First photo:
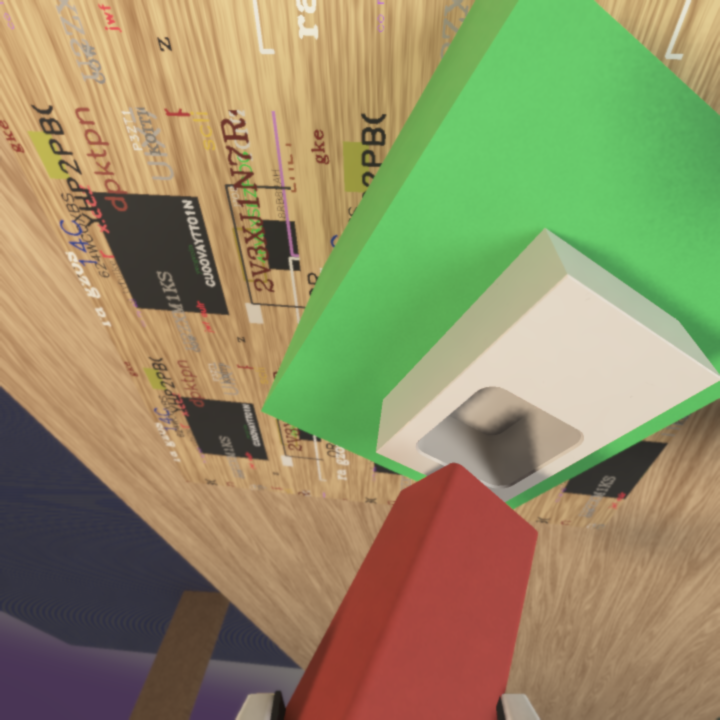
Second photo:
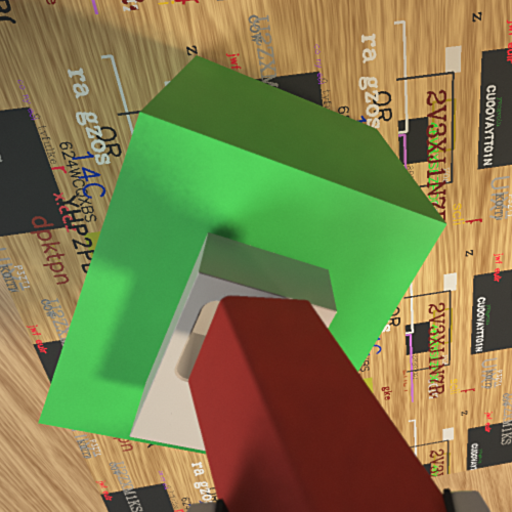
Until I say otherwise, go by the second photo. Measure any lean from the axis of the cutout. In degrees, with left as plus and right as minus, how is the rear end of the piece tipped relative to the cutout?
-20.7°
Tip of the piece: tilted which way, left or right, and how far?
20.7° to the left
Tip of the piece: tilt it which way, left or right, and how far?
20.7° to the right
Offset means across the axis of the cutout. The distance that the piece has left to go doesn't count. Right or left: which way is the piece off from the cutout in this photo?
It's off to the right.
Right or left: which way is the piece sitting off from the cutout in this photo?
right
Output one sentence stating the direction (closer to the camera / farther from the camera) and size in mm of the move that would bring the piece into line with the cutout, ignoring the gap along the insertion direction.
Move it 17.3 mm farther from the camera.
